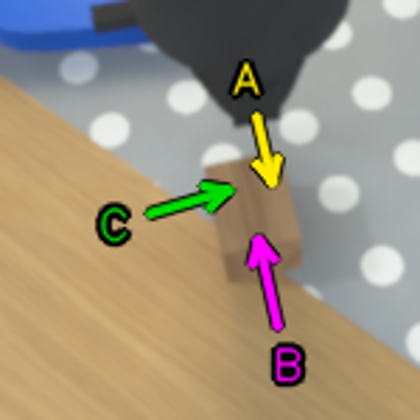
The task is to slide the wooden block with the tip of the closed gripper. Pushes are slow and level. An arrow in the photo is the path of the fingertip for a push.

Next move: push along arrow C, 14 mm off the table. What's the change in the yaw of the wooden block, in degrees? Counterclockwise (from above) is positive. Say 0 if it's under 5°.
-42
